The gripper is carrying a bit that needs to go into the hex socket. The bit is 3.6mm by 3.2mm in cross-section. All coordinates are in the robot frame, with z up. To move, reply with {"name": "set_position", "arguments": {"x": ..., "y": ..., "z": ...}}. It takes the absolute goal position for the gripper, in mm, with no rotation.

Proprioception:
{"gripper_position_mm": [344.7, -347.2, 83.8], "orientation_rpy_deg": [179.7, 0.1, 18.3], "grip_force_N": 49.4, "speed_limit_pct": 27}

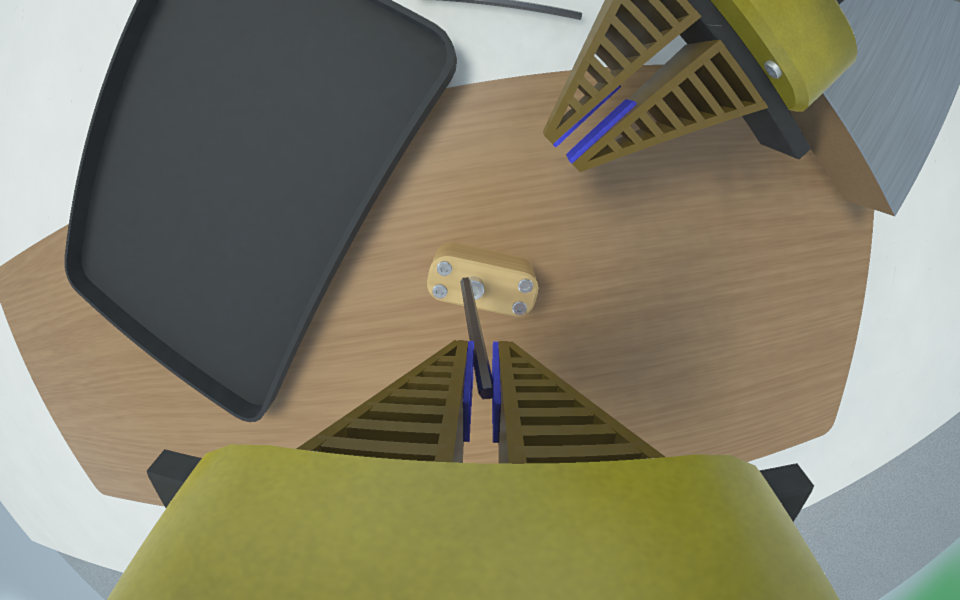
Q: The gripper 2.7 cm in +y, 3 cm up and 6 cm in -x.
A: {"name": "set_position", "arguments": {"x": 284.7, "y": -320.2, "z": 113.8}}
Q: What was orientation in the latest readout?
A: [179.7, 0.1, 18.3]
